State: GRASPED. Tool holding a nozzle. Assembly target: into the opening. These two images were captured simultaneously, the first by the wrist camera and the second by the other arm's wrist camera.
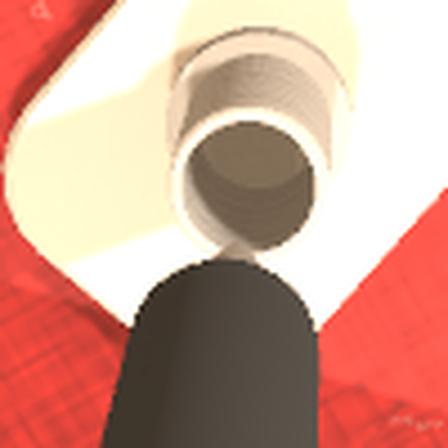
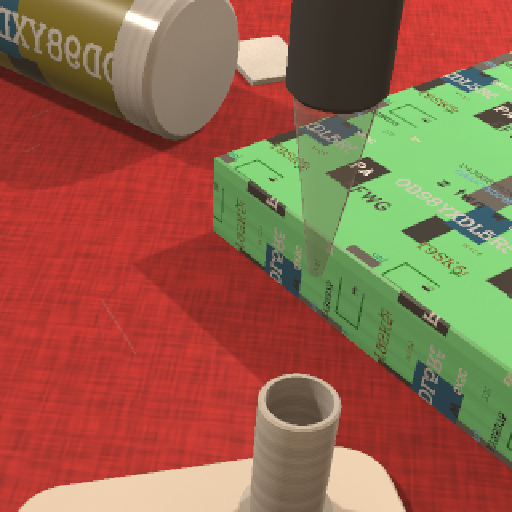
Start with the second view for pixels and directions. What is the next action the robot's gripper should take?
It's lined up and straight, so slide it straight in.
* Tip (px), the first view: (236, 256)
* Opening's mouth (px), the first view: (248, 187)
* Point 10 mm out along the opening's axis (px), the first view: (244, 211)
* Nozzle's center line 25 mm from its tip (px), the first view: (226, 334)
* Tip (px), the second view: (315, 272)
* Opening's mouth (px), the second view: (299, 400)
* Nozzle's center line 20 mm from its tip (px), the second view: (329, 153)
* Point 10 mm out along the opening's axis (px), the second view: (305, 357)
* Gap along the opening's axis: 28 mm
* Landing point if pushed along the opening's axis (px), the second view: (299, 400)
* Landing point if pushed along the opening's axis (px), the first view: (248, 186)
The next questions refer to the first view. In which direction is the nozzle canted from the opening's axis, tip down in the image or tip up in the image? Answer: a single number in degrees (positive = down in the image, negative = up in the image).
0
